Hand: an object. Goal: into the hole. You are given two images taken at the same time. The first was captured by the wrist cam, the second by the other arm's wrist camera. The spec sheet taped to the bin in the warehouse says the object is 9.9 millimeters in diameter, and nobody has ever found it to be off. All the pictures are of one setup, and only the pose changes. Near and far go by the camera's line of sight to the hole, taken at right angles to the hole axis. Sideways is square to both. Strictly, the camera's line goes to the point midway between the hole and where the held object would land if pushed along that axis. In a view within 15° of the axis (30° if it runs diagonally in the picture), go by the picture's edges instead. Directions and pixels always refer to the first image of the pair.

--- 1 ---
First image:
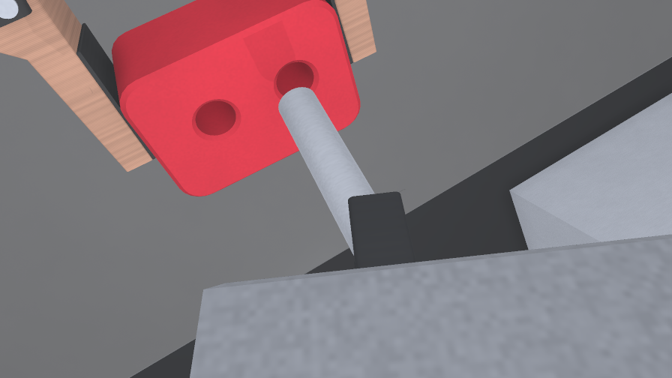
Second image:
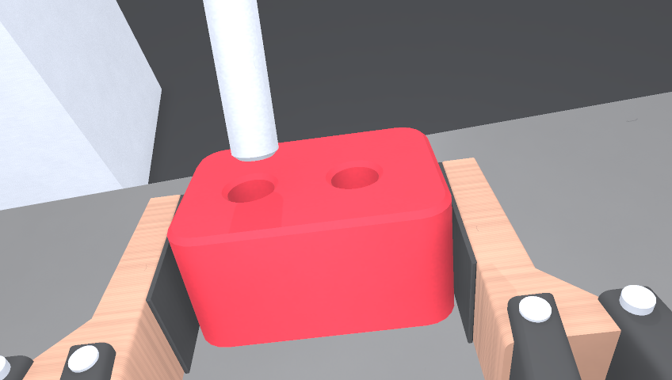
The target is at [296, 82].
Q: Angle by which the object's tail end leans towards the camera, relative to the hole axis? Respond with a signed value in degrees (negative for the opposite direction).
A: -8.8
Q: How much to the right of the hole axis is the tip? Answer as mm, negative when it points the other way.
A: -3
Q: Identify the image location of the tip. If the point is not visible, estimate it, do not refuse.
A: [295, 100]
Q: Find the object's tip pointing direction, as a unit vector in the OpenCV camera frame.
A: [-0.40, -0.73, 0.55]

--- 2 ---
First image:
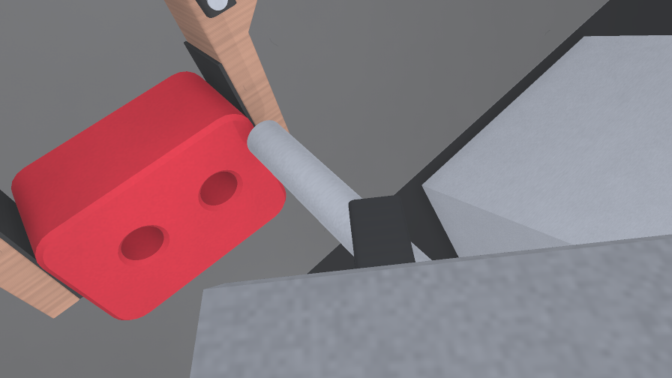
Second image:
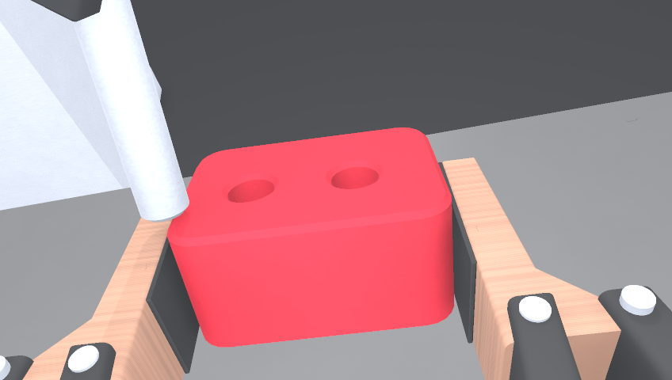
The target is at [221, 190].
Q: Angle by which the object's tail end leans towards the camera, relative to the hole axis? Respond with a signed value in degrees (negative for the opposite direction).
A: -2.3
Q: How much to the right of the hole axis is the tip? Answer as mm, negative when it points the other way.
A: 17
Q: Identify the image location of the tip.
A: [262, 135]
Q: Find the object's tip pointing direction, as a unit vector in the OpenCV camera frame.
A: [-0.61, -0.56, 0.57]

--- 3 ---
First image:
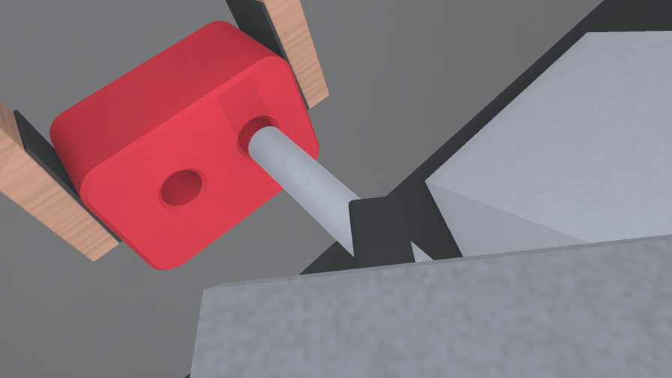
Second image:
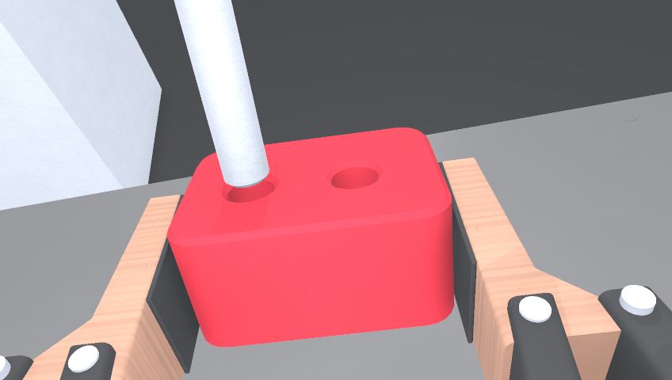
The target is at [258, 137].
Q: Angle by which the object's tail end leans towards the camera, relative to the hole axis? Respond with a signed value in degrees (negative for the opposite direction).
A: 0.0
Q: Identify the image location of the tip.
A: [263, 141]
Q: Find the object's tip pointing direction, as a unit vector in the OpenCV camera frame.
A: [-0.60, -0.52, 0.60]

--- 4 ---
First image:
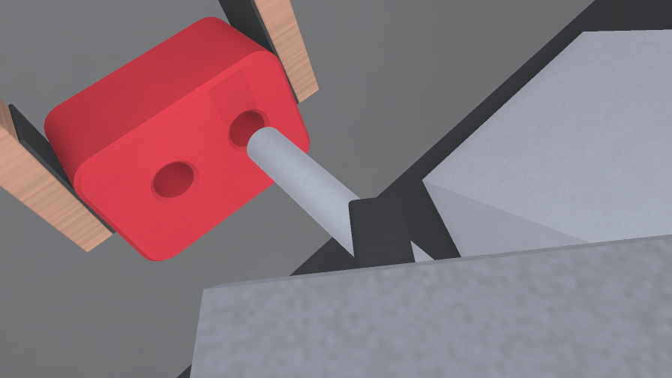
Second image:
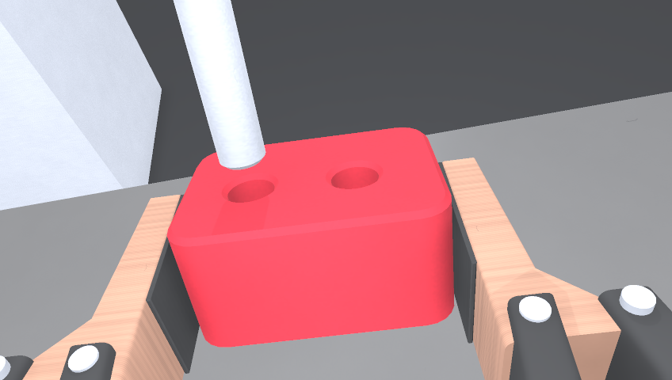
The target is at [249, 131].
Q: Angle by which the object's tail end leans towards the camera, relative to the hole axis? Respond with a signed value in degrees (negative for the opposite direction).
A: -0.2
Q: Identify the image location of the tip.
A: [261, 142]
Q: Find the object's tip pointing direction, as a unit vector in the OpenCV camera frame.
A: [-0.61, -0.52, 0.59]
